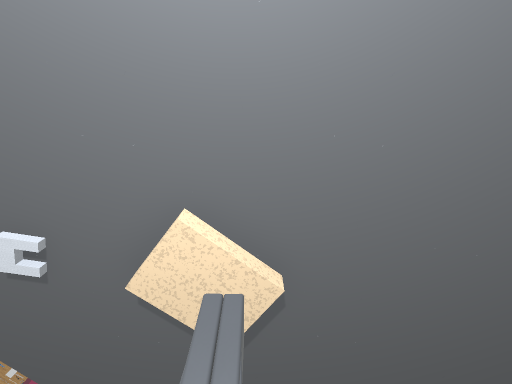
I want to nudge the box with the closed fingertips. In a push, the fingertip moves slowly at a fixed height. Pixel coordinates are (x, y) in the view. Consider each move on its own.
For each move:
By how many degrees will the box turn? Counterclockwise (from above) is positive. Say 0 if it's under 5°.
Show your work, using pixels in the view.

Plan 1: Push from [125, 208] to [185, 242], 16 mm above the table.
Center of mass: [206, 281]
Looking along the push, its line passes 28 mm left of the center of mass.
Pushing on the left turns it clockwise.
Answer: -10

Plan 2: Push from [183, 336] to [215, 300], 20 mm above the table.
Center of mass: [206, 281]
Looking along the push, its line passes 17 mm right of the center of mass.
Pushing on the right turns it counterclockwise.
Answer: 22
